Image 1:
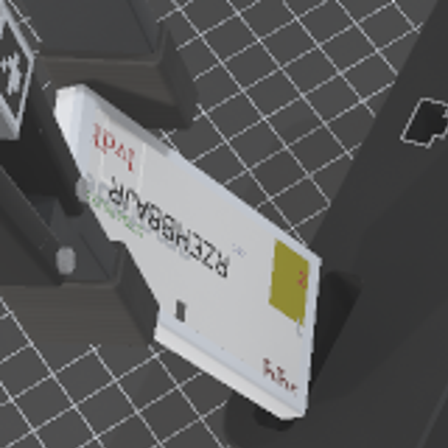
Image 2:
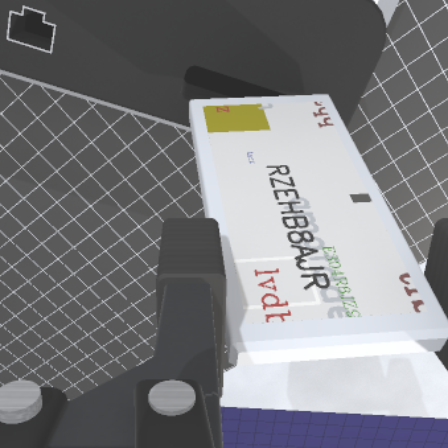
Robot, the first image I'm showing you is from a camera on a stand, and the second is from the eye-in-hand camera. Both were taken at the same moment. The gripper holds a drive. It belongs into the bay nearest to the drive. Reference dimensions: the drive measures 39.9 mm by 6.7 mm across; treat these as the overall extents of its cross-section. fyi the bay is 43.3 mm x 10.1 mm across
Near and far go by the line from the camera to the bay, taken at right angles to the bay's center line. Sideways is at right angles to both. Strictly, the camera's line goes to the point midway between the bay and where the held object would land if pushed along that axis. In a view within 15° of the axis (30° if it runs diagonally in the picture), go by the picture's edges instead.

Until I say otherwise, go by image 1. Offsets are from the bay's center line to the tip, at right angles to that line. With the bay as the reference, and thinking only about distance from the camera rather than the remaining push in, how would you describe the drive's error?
Closer to the camera than the target
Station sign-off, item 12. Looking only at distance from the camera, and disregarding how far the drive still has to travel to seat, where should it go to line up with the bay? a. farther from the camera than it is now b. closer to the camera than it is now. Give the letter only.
a
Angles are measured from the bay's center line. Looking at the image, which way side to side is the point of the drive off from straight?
Right
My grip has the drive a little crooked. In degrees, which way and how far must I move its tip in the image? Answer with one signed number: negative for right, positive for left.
17°
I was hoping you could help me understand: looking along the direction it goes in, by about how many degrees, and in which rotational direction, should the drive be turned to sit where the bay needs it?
17° clockwise
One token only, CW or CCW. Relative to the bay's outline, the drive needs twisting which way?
CW
